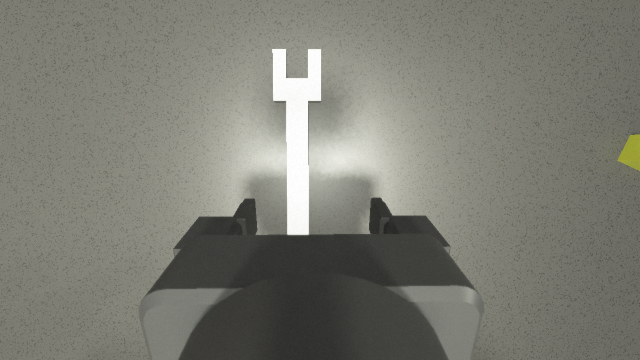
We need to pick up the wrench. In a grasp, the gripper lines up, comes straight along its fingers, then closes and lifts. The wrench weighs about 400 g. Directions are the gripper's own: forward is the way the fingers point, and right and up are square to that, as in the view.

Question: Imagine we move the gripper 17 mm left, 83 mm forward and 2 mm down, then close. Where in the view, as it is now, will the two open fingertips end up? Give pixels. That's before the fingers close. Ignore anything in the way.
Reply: [254, 173] and [332, 173]

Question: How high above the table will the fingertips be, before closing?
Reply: 17 mm

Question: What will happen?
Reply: The fingers miss it, and close on air.

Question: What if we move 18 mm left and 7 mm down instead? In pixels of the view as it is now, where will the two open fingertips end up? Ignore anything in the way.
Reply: [226, 225] and [338, 224]

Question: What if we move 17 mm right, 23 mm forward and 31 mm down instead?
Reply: [290, 240] and [385, 240]
